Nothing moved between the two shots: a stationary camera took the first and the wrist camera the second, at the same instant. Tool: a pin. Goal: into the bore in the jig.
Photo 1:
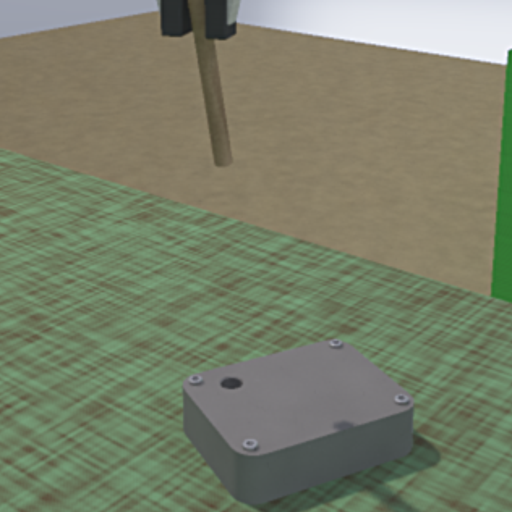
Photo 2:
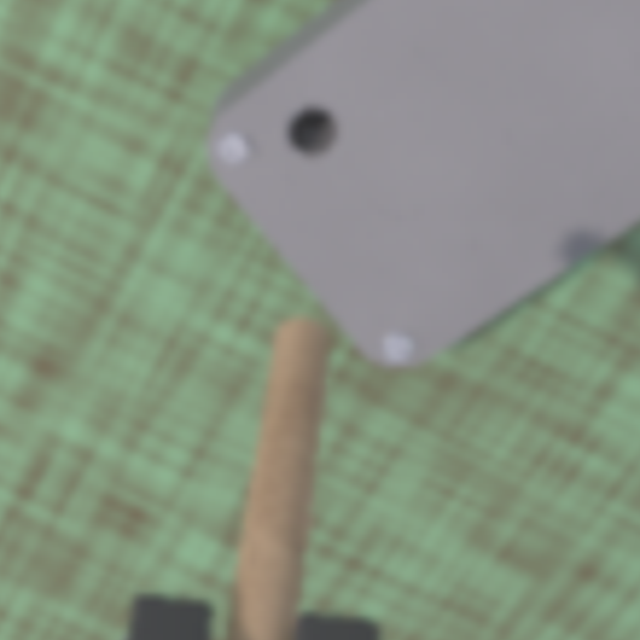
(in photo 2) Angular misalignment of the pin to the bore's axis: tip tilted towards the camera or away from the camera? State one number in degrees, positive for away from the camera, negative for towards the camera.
-11.3
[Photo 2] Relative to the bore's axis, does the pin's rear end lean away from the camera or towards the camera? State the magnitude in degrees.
Away, 11.3°
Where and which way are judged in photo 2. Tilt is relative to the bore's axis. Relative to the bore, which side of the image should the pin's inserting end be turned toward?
Left
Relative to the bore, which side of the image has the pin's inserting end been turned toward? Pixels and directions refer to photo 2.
Right
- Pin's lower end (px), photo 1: (223, 162)
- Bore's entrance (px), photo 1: (231, 382)
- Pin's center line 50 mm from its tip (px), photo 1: (202, 26)
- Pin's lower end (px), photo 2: (303, 340)
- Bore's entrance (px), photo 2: (312, 132)
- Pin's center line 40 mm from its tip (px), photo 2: (269, 581)
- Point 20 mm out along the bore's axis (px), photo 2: (315, 168)
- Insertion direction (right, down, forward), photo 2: [0.16, -0.42, 0.89]
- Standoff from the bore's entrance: 84.0 mm
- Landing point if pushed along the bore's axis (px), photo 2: (297, 137)
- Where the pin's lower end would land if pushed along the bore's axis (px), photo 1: (224, 382)
